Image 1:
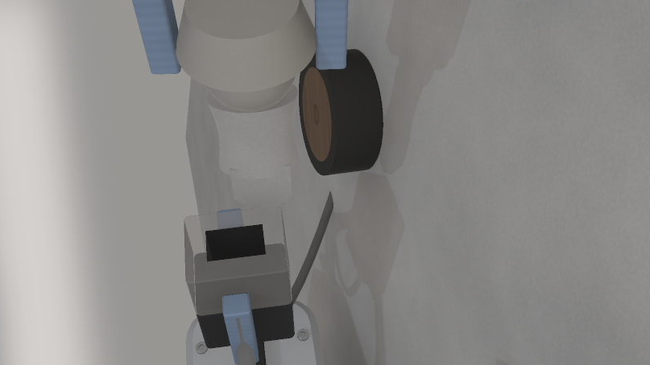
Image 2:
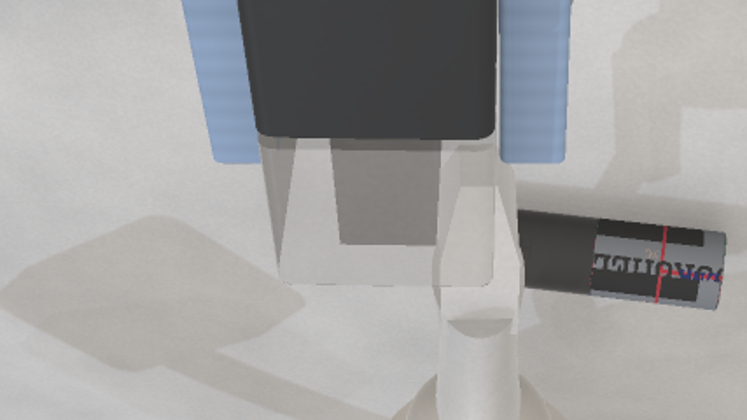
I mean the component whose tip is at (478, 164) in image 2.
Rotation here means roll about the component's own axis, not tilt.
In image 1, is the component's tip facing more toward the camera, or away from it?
away
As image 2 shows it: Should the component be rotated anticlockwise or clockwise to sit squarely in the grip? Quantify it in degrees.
anticlockwise, 4°
